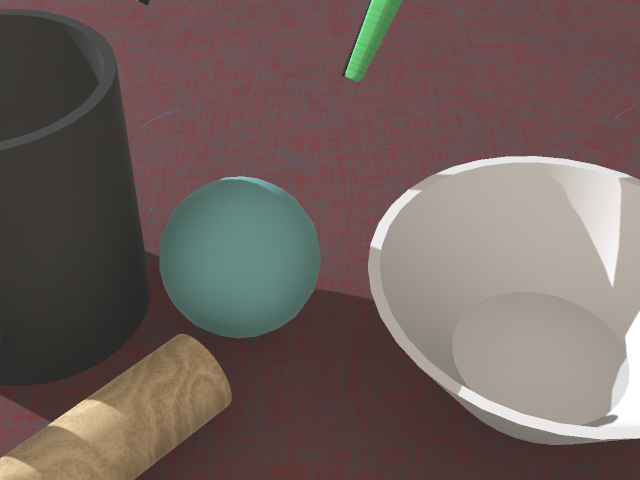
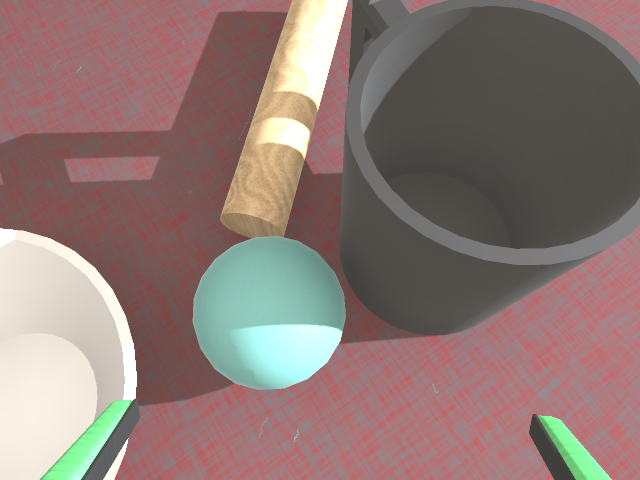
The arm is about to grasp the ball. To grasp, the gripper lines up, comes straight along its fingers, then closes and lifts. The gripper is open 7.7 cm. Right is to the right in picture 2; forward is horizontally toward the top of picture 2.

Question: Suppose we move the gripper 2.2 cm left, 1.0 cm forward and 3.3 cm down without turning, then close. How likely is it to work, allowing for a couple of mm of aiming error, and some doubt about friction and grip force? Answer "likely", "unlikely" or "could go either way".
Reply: unlikely

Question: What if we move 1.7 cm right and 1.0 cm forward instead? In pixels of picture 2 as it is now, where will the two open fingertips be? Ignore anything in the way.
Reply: (228, 358) and (608, 371)

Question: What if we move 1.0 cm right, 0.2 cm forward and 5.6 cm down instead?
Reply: (243, 402) and (487, 411)
